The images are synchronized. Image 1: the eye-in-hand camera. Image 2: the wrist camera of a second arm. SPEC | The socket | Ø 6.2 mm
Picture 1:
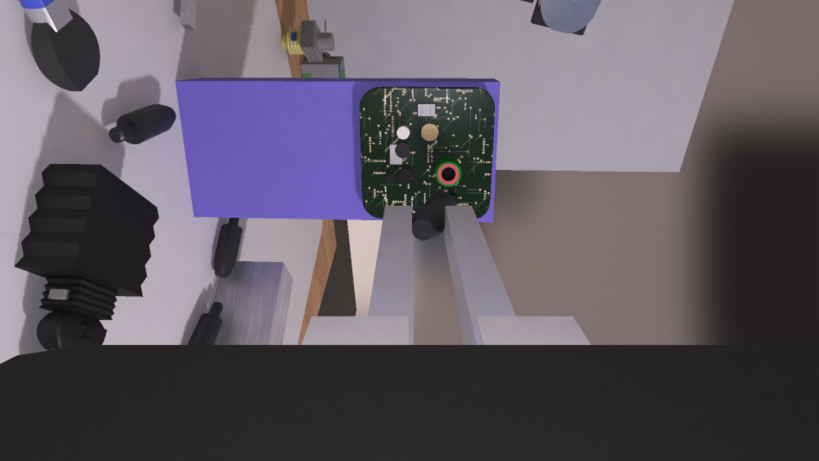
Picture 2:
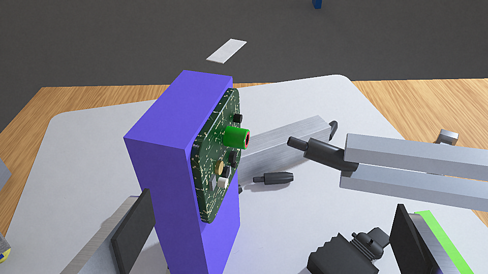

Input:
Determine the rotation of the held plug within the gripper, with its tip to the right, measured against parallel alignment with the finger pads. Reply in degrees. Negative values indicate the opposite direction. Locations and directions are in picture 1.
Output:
17

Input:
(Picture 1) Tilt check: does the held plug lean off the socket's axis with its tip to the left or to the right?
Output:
Right

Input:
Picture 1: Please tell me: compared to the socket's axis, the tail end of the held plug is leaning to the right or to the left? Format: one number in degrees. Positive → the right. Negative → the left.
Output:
-14

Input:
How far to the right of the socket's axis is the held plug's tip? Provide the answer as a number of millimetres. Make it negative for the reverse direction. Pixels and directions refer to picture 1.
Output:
-0.2

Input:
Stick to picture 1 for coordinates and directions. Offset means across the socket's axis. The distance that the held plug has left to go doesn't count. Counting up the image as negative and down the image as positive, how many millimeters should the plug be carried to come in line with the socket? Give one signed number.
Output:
-5.5 mm

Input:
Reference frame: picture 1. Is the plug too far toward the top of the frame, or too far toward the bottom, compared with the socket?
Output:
Too far toward the bottom

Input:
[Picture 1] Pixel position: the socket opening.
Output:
[448, 174]

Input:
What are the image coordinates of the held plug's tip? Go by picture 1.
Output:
[448, 199]

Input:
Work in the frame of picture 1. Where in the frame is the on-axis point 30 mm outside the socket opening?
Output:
[449, 191]

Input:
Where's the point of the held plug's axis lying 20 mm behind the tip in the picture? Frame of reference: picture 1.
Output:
[436, 213]

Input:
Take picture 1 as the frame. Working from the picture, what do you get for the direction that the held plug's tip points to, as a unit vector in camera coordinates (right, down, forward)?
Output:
[0.29, -0.31, 0.90]

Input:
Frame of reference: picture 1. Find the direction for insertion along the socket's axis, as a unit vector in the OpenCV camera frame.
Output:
[0.06, -0.32, 0.94]

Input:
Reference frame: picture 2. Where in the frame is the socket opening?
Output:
[247, 139]

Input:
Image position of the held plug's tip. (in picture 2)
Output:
[287, 140]

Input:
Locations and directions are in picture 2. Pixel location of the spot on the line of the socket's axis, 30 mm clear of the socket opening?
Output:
[301, 149]

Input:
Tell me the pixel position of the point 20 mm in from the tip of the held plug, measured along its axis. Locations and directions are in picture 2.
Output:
[322, 153]

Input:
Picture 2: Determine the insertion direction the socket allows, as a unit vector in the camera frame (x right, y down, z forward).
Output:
[-0.96, -0.17, 0.24]

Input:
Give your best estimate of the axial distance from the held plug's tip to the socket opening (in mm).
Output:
21.6

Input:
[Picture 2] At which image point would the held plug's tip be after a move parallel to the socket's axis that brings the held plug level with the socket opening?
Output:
[250, 133]

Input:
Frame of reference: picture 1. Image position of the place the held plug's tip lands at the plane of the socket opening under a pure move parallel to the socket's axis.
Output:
[447, 186]
